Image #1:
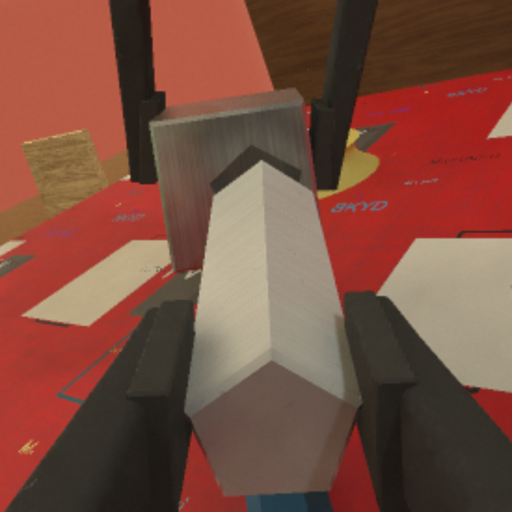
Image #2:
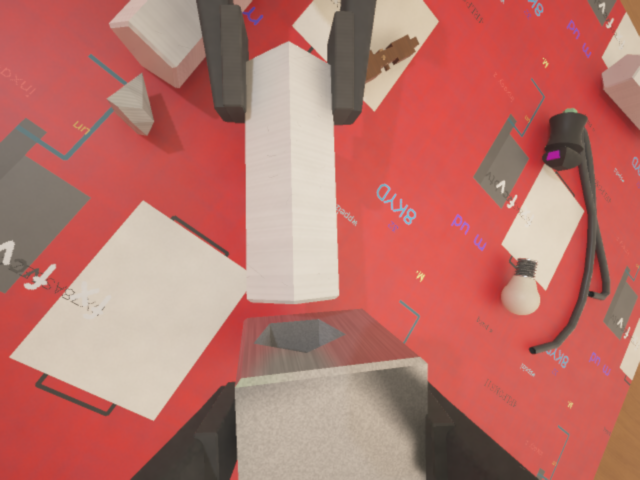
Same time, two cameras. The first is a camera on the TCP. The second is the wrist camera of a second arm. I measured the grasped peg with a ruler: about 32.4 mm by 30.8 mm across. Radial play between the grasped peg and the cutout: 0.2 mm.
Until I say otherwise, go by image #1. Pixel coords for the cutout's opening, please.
(257, 192)

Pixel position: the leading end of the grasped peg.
(263, 207)

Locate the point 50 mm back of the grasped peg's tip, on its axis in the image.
(268, 300)

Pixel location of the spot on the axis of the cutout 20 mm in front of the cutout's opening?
(258, 210)

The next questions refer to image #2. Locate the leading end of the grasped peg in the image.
(293, 299)

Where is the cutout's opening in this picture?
(299, 333)

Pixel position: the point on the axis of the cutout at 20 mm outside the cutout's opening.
(297, 279)

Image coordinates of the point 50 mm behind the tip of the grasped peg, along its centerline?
(290, 167)

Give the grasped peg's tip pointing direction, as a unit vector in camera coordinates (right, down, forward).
[0.03, 1.00, -0.08]

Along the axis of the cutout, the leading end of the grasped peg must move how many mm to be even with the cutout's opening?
12.5 mm

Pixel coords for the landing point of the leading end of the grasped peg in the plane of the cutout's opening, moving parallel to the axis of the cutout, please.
(294, 332)

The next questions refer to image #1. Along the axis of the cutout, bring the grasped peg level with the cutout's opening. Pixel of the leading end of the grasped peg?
(262, 196)

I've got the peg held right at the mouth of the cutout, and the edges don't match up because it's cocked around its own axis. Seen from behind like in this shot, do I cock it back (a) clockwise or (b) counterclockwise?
b

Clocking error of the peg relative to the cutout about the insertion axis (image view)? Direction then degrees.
CW 6 deg

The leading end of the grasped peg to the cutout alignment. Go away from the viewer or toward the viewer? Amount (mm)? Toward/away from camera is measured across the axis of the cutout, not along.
toward, 1.6 mm

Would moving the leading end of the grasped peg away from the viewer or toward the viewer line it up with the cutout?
toward

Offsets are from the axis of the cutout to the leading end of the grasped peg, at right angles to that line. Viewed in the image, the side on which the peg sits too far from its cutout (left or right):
Right

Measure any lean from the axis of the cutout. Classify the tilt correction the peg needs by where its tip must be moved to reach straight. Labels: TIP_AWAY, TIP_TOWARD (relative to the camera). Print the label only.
TIP_AWAY

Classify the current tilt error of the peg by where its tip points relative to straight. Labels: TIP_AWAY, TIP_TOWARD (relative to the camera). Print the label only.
TIP_TOWARD

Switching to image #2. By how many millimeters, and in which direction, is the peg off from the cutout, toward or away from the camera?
1.5 mm away from the camera

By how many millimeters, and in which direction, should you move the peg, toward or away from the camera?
1.5 mm toward the camera
